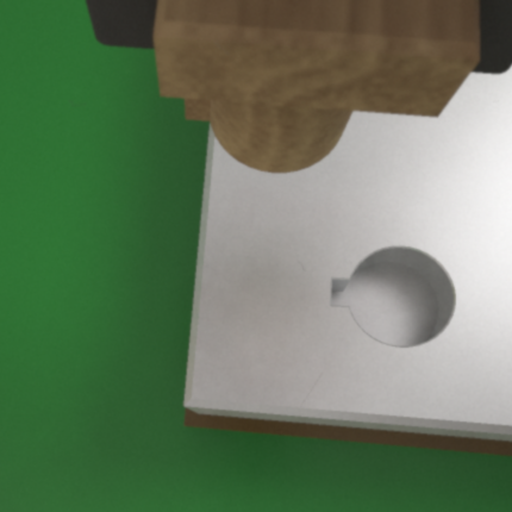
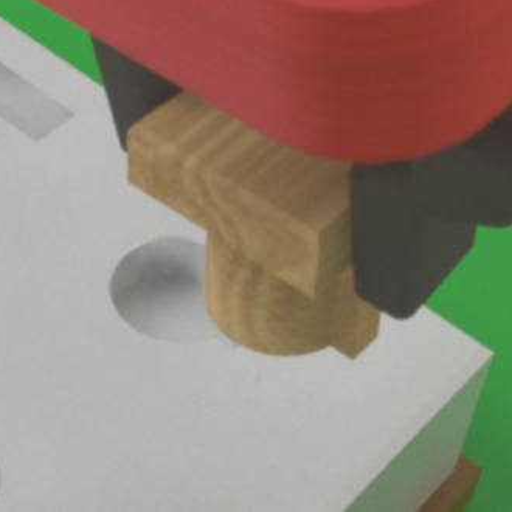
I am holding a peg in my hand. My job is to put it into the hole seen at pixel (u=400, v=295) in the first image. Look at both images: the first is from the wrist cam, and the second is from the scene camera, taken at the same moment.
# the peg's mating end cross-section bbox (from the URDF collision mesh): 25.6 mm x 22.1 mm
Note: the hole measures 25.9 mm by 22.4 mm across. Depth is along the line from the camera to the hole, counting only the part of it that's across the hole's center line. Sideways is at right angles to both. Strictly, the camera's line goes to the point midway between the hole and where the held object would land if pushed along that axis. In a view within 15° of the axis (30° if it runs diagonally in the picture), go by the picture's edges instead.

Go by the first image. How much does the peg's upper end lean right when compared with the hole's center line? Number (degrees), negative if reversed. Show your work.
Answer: Leading end at [276, 114]
20 mm back along its center line: [298, 21]
If it were straight, that would be at [284, 22]
The difference has a component of 12.3 px right
At about 7.73 px/mm, that's 12.3 / 7.73 = 1.6 mm
Its upper end leans asin(1.6 / 20) = 5° that way, so its leading end points left
=> 5
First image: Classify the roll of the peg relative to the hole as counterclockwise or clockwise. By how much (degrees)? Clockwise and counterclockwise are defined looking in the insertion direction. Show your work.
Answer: Across its leading end, its midline runs from [205, 109] to [348, 120]
Matched to the hole, that would run from [205, 109] to [348, 119]
So it's rolled about 1° clockwise
=> Clockwise, 1 degree
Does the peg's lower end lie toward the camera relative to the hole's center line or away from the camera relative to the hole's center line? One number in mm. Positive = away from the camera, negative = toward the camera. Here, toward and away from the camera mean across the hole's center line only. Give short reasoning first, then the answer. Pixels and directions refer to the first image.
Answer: The first image: leading end at [276, 114], hole at [400, 295]
The second image: leading end at [281, 301], hole at [178, 288]
Let g be the gap along the axis, d the offset away from the first image's camera, and s the offset to the right in the first image
s ≈ -34.3 mm
In the first image it looks 7.8 mm out along the axis: 0.36 g + 0.86 d + 0.35 s = 7.8
In the second image it looks 0.3 mm out along the axis: 0.64 g - 0.45 d + 0.62 s = 0.3
Solving: g = 38.5 mm, d = 6.9 mm
=> 6.9
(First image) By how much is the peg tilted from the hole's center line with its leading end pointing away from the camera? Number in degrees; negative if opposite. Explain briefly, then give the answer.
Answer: If it were straight, the peg would be seen about 33° from end-on
It's seen about 34° from end-on
Its upper end leans 34 - 33 = 1° away from the camera, so its leading end points toward the camera
=> -1
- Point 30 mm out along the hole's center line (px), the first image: [450, 247]
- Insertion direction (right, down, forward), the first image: [0.11, 0.21, 0.97]
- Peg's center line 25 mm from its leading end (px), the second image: [292, 174]
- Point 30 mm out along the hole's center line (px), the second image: [196, 165]
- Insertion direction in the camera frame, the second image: [-0.11, 0.71, 0.70]
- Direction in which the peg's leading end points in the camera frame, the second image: [-0.04, 0.74, 0.67]
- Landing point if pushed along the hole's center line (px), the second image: [248, 459]
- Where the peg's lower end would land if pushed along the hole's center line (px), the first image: [268, 212]
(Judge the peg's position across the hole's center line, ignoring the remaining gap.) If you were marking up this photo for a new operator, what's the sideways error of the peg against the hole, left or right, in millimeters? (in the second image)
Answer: Right, 15.9 mm
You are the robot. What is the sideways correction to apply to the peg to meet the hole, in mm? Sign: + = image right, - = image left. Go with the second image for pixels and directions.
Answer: -15.9 mm
